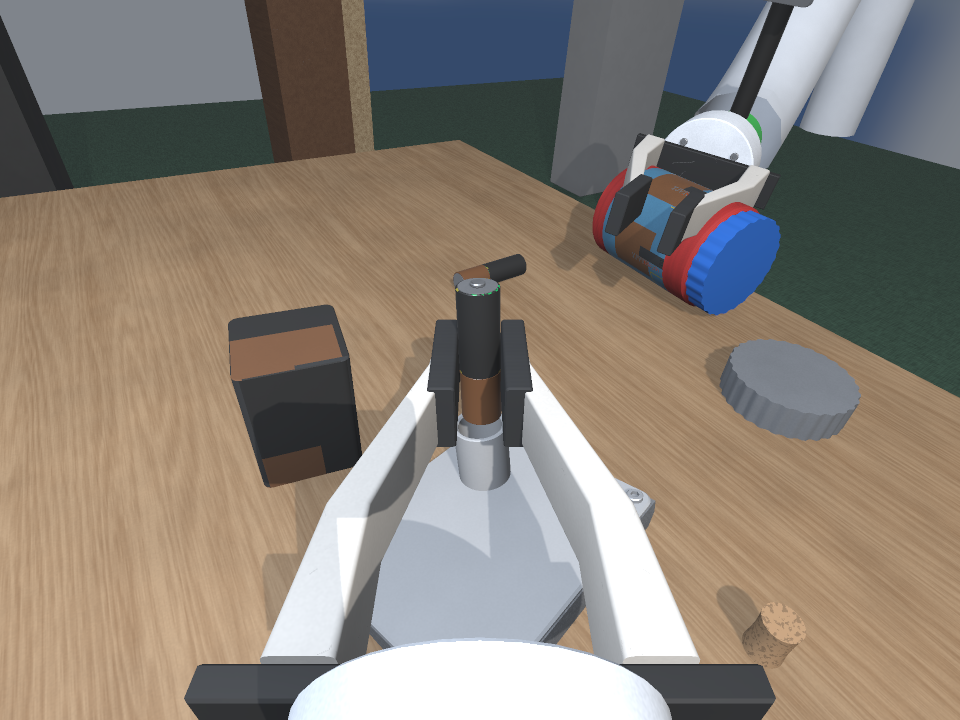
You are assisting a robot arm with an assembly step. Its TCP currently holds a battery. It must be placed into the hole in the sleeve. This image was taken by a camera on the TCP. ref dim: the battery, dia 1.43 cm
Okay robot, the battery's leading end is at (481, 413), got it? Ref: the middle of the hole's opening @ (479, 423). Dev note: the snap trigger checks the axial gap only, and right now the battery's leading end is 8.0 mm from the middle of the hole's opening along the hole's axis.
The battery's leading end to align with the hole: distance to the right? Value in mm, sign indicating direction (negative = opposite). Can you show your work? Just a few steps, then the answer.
Leading end at (481, 413), hole at (479, 423)
Gap along the axis ≈ 8.0 mm
Pushed straight in, it lands at (483, 431)
Its miss has a component of 2.9 px to the right
Scale that way ≈ 2.67 px/mm
Offset = 2.9 / 2.67 = 1.1 mm
Final answer: -1.1
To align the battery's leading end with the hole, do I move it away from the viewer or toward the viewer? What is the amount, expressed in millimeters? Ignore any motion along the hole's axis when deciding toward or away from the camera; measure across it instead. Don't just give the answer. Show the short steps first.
Leading end at (481, 413), hole at (479, 423)
Gap along the axis ≈ 8.0 mm
Pushed straight in, it lands at (483, 431)
Its miss has a component of 8.1 px toward the viewer
Scale that way ≈ 1.65 px/mm
Offset = 8.1 / 1.65 = 4.9 mm
Final answer: away, 4.9 mm
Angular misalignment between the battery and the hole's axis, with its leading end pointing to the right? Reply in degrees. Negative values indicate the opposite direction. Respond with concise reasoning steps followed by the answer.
Leading end at (481, 413)
50 mm back along its center line: (477, 285)
If it were straight, that would be at (468, 286)
The difference has a component of 9.1 px to the right
At about 3.17 px/mm, that's 9.1 / 3.17 = 2.9 mm
Its back end leans asin(2.9 / 50) = 3° that way, so its leading end points to the left
Final answer: -3
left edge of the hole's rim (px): (457, 425)
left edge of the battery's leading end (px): (462, 414)
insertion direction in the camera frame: [0.09, 0.86, 0.51]
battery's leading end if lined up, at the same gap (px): (477, 406)
